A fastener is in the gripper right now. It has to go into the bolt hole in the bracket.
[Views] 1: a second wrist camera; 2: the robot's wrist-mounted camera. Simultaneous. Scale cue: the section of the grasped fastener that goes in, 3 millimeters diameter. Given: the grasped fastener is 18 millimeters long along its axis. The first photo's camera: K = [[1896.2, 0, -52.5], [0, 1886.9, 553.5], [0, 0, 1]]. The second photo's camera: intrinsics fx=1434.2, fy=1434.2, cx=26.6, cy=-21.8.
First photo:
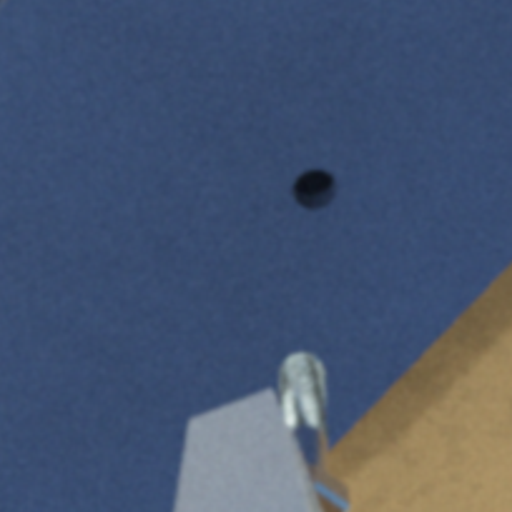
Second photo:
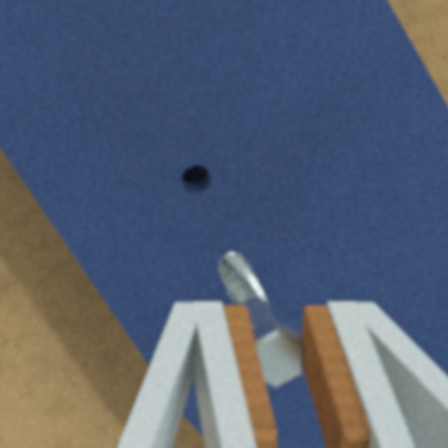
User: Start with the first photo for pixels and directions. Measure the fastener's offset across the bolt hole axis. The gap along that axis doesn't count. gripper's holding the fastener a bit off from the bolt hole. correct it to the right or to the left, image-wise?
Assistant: to the right

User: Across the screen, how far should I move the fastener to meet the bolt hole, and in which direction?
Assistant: 2.7 mm to the right

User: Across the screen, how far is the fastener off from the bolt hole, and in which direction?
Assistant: 2.7 mm to the left

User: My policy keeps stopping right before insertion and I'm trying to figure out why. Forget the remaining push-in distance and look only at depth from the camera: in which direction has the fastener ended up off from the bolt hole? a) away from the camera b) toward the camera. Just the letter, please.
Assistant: a

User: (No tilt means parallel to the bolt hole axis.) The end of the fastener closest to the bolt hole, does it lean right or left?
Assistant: It leans right.
